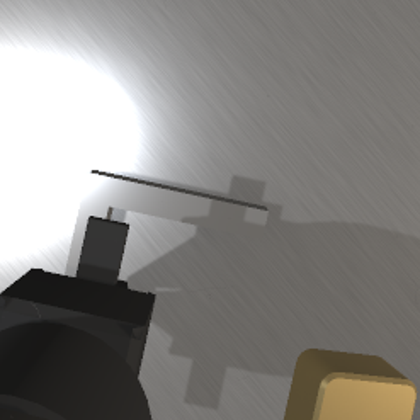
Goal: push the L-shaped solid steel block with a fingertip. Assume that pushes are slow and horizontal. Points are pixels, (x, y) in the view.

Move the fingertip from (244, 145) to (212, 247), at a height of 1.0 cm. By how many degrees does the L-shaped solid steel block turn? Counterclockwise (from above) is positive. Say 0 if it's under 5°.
-29
